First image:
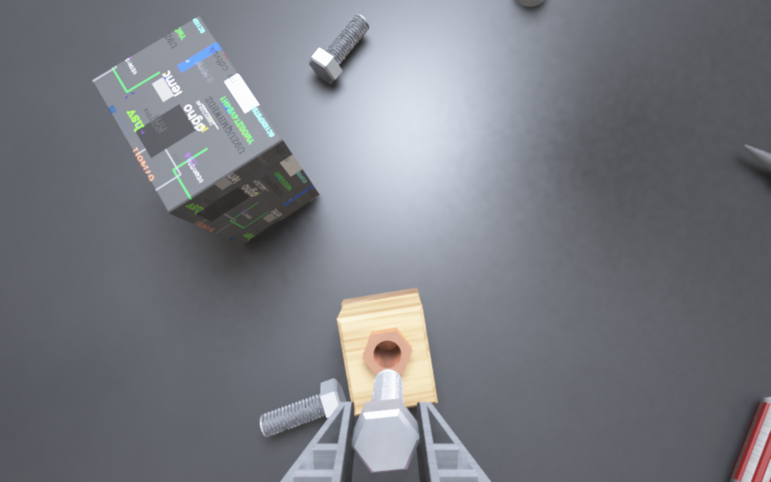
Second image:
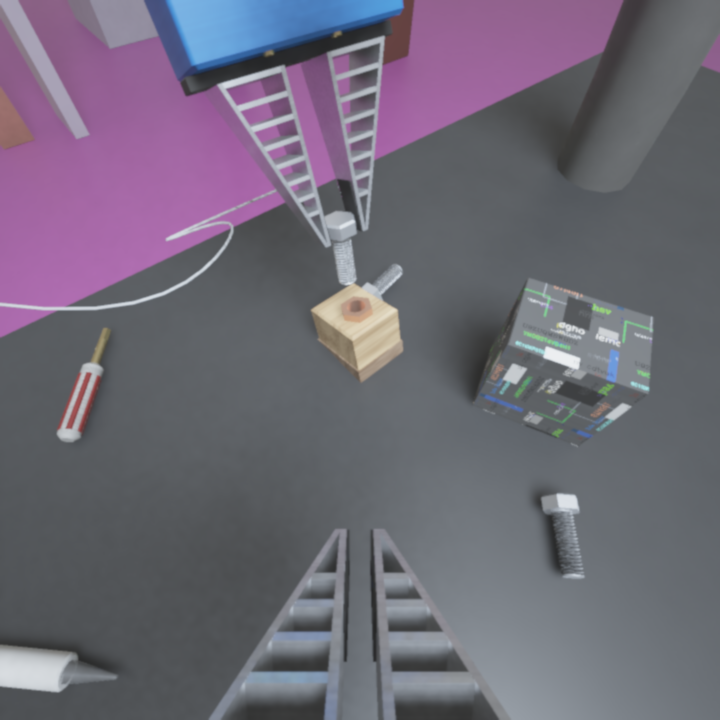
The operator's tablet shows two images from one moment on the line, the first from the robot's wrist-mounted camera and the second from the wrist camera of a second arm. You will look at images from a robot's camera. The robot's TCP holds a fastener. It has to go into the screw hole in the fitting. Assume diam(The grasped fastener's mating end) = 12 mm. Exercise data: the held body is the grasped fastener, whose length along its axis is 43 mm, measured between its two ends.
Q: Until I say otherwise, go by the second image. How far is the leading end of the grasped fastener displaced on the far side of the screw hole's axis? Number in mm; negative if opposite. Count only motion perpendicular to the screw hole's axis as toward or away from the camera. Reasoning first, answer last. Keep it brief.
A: The second image: tip at (347, 279), screw hole at (356, 306)
The first image: tip at (388, 383), screw hole at (387, 354)
Let g be the gap along the axis, d the offset away from the second image's camera, and s the offset to the right in the second image
s ≈ -2.4 mm
In the second image it looks 18.0 mm out along the axis: 0.78 g + 0.63 d = 18.0
In the first image it looks 11.3 mm out along the axis: 0.33 g + 0.86 d - 0.39 s = 11.3
Solving: g = 19.3 mm, d = 4.6 mm
Answer: 4.6
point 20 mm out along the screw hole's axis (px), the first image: (387, 371)
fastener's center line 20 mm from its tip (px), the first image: (387, 406)
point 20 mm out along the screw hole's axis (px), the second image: (351, 282)
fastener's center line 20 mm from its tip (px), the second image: (343, 253)
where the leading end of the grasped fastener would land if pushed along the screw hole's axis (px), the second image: (351, 302)
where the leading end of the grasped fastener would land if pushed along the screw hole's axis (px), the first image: (388, 365)
